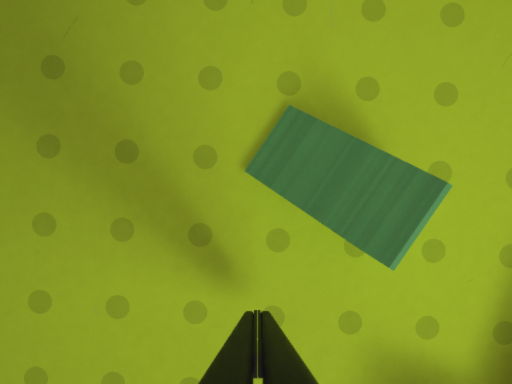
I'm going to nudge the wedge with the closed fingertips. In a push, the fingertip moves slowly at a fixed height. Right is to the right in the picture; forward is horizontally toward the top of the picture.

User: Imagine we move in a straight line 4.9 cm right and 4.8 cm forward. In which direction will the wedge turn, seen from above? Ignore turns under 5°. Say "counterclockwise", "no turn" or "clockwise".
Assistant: counterclockwise

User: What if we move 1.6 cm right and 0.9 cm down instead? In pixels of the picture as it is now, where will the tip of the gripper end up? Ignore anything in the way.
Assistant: (292, 311)

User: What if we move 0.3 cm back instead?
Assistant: (257, 325)

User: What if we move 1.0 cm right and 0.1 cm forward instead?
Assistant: (281, 317)
